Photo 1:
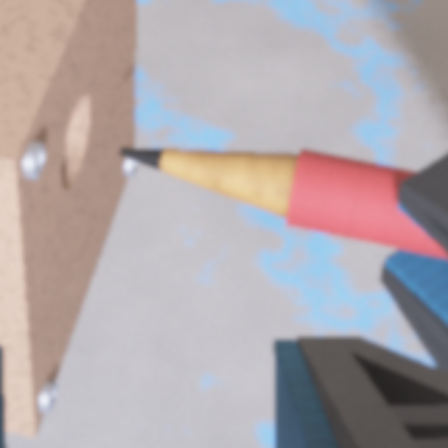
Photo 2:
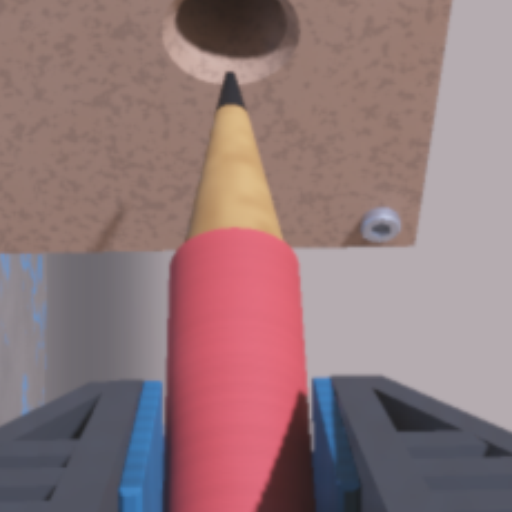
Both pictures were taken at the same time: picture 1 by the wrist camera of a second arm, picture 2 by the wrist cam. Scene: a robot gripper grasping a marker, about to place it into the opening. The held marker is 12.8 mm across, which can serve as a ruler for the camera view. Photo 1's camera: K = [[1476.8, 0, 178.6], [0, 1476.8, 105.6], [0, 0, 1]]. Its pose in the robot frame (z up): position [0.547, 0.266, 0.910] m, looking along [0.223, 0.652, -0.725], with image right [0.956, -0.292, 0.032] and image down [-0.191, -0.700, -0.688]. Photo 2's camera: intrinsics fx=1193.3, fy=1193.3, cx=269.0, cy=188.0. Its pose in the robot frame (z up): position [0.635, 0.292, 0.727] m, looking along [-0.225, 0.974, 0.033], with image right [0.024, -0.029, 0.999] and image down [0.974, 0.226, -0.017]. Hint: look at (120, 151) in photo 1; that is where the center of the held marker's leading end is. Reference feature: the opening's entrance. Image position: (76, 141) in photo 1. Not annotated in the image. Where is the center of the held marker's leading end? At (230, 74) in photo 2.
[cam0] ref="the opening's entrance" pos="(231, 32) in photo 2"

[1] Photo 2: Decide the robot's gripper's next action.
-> It's lined up and straight, so guide it straight in.
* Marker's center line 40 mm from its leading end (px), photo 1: (359, 199)
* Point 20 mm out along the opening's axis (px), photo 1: (193, 165)
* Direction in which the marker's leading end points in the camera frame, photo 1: [-0.97, -0.19, 0.14]
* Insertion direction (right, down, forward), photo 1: [-0.97, -0.19, 0.14]
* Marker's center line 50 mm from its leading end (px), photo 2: (238, 455)
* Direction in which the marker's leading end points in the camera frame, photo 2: [-0.04, -0.72, 0.69]
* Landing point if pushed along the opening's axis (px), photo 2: (229, 33)
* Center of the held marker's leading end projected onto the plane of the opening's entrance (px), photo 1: (76, 142)
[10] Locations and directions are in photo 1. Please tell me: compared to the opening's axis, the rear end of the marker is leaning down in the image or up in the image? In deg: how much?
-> 0°
